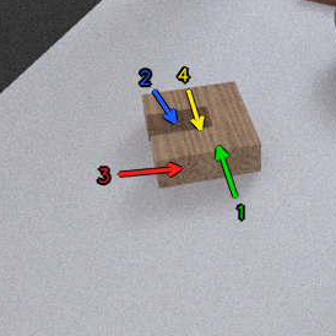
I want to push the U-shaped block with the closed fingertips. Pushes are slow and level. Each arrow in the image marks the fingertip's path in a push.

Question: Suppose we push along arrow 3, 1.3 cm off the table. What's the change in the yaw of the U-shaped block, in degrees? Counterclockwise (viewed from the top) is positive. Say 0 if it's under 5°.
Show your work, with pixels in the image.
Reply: The push goes from [120, 174] to [179, 168].
In the image, it goes mostly right.
The center of mass is at [203, 130].
The push's line passes below the center of mass.
Pushing right, below the center of mass, turns it counterclockwise.
Answer: 18
